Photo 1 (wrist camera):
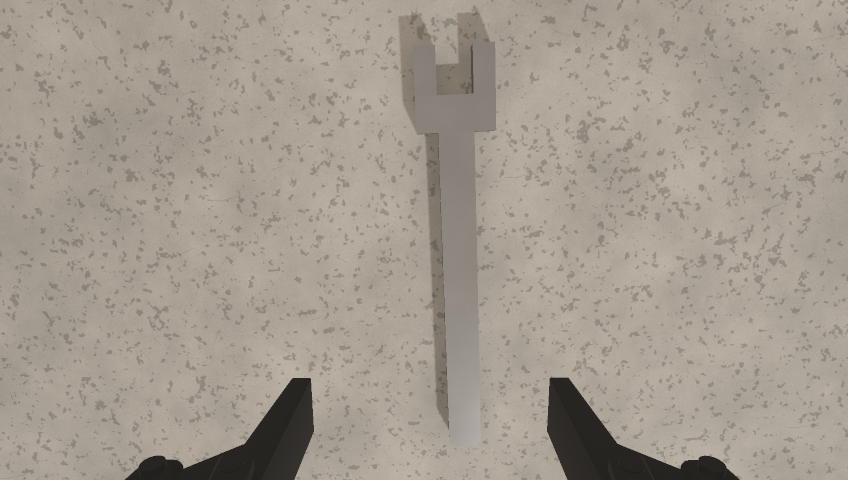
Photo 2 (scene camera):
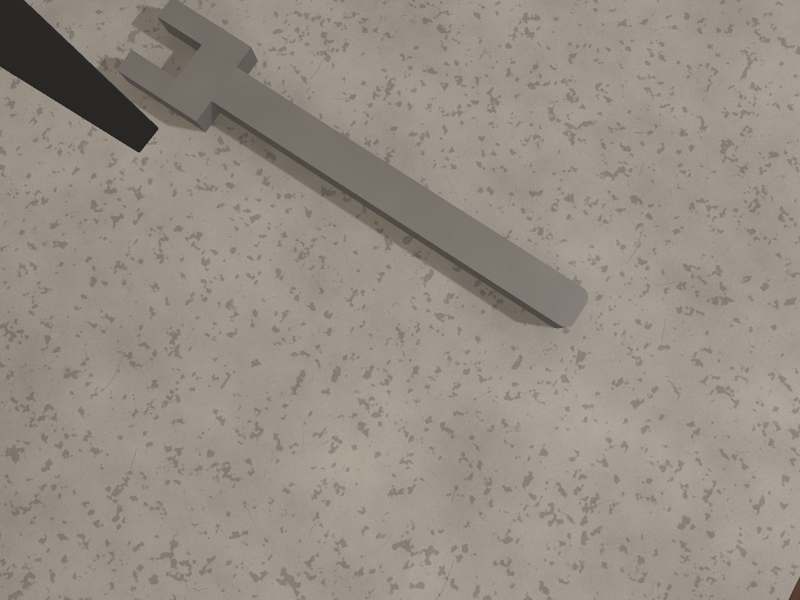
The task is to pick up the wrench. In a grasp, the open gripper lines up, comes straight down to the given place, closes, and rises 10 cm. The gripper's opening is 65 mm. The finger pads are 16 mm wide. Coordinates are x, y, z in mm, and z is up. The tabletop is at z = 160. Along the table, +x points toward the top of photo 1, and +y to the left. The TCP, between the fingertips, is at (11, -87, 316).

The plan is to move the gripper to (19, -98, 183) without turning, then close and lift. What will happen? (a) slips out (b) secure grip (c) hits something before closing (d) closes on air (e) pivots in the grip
d
